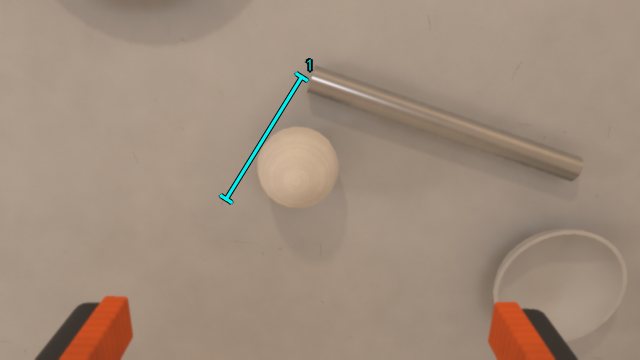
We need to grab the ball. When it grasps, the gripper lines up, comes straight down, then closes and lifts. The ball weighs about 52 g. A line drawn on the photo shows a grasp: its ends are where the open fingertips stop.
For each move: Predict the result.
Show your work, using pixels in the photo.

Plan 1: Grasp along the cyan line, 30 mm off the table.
Open fingertips: [226, 199] and [301, 77]
Way in: clear.
The fingers overlap it by 8 mm from their tips.
They only catch its edge, so the first finger pushes it aside.
Answer: A finger catches its edge, and pushes it aside.
